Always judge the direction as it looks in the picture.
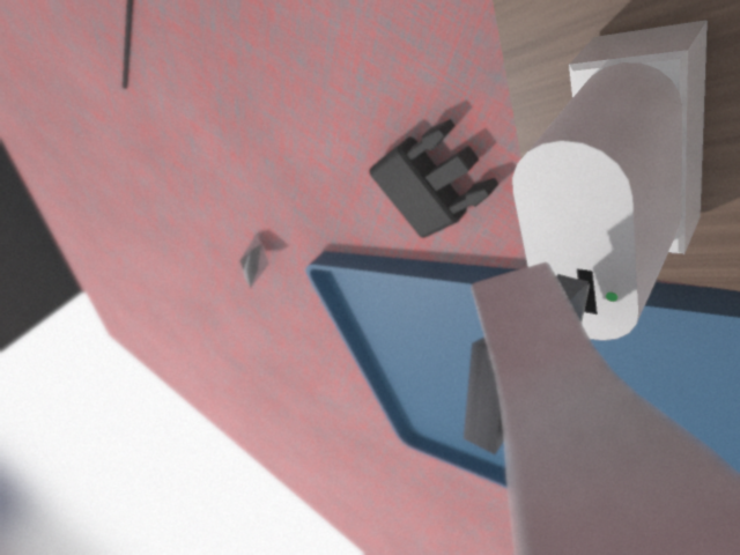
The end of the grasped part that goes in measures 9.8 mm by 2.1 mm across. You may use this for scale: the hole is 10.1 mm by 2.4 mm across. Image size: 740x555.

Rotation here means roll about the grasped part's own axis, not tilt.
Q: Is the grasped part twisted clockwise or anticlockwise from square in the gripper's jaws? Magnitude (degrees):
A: clockwise, 11 degrees

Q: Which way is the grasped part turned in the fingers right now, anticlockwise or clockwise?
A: clockwise

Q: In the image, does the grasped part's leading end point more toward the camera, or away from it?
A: away
